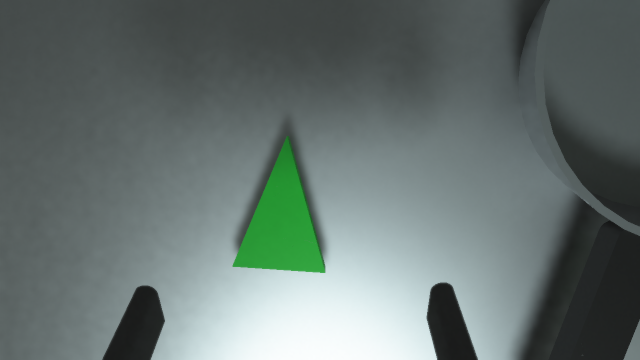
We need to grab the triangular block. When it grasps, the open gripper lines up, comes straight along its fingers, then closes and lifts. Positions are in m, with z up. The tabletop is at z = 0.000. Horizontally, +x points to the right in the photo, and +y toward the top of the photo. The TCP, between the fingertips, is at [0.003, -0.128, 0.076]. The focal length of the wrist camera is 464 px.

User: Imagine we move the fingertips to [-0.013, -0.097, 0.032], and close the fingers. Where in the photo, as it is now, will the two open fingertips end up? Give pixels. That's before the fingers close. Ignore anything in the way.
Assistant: [158, 197] and [368, 194]

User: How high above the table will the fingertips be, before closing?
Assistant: 0.032 m

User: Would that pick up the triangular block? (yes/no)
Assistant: no

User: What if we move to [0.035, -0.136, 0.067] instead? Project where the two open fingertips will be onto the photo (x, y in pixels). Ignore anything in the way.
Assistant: [262, 316] and [511, 314]

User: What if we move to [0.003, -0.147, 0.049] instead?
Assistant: [187, 327] and [411, 325]
